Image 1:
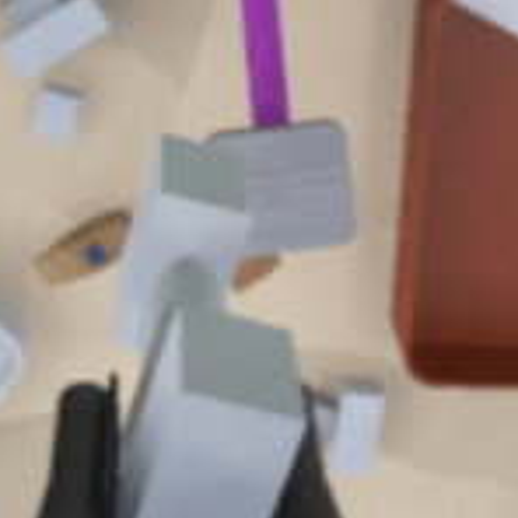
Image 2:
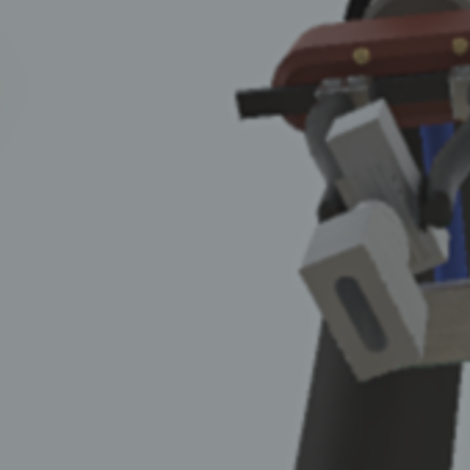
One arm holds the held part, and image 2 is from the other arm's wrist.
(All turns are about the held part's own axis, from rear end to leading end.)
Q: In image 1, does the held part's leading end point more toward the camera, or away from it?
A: away

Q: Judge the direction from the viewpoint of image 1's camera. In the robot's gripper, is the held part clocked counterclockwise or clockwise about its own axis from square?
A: clockwise
